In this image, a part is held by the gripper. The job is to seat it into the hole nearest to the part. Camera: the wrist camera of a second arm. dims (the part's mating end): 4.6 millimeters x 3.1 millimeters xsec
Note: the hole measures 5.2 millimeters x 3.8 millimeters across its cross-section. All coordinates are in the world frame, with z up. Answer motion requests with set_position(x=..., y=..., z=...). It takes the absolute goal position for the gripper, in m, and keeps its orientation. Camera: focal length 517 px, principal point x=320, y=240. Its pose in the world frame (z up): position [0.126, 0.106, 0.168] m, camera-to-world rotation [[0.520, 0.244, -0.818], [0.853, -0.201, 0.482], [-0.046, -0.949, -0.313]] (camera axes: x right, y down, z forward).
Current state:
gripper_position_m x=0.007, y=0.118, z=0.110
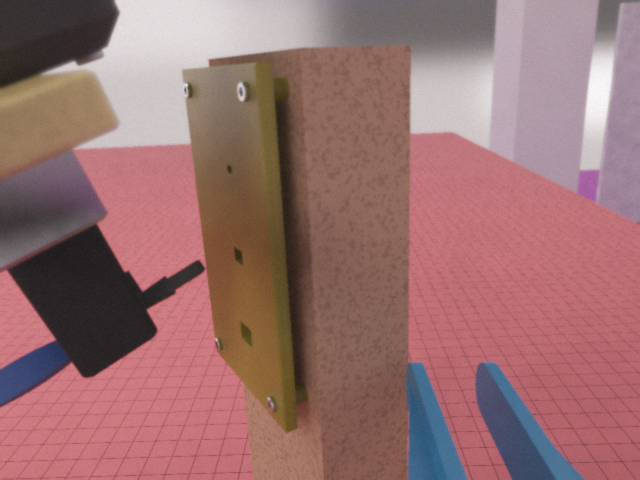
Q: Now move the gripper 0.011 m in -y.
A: set_position(x=0.007, y=0.107, z=0.110)
